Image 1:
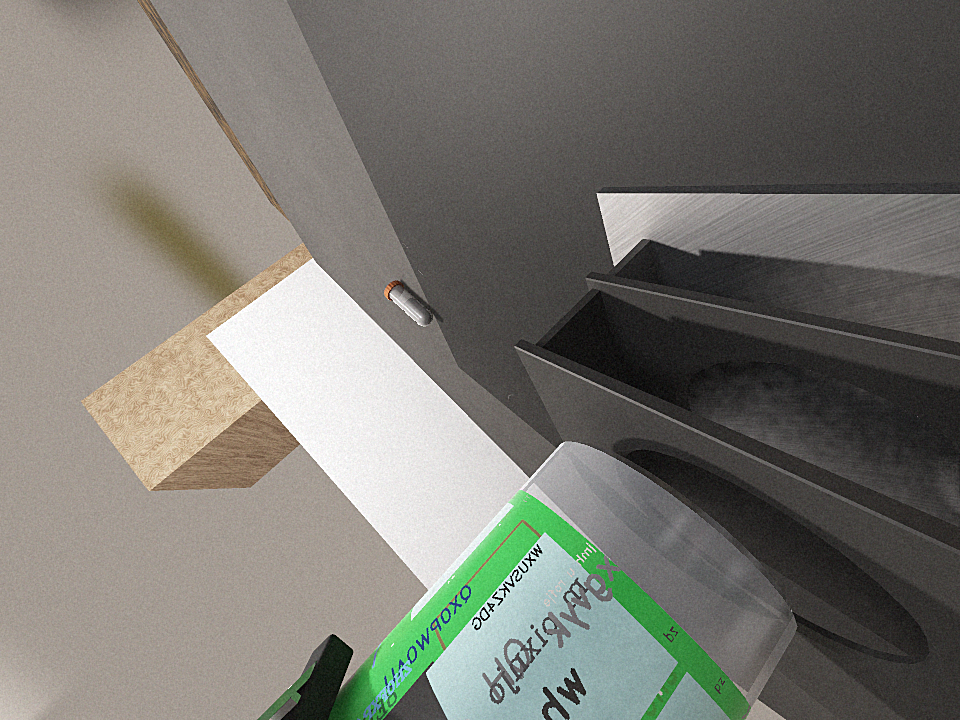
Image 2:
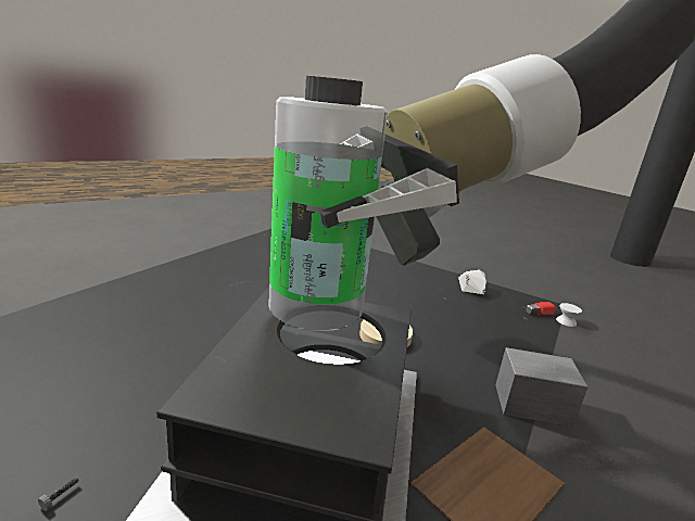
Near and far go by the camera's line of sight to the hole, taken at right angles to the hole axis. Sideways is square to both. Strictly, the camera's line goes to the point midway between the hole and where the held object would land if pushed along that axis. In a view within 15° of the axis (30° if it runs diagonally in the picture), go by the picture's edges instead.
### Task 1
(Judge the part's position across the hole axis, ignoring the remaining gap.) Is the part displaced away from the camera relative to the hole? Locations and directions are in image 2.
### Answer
Yes
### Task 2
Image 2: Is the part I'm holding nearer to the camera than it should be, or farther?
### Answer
It's farther than it should be.
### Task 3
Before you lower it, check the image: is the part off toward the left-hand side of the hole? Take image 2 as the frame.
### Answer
Yes
